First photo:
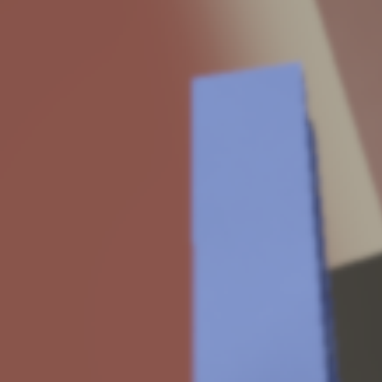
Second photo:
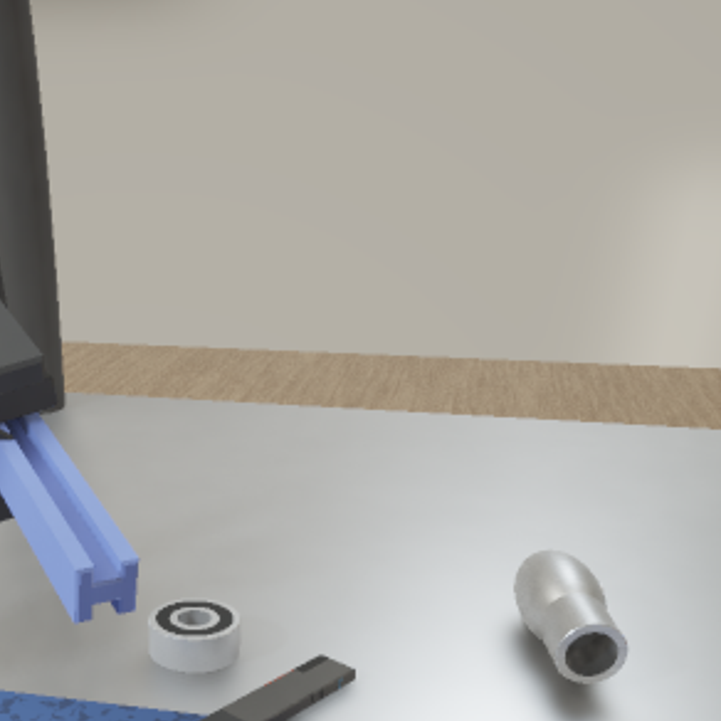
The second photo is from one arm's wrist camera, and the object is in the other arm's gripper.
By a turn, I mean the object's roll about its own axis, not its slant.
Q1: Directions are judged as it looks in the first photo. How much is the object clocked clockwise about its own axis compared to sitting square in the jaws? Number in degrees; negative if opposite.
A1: -10
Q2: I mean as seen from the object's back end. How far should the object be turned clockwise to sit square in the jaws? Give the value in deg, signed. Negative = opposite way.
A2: 10
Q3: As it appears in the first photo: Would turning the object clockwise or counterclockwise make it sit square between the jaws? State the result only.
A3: clockwise
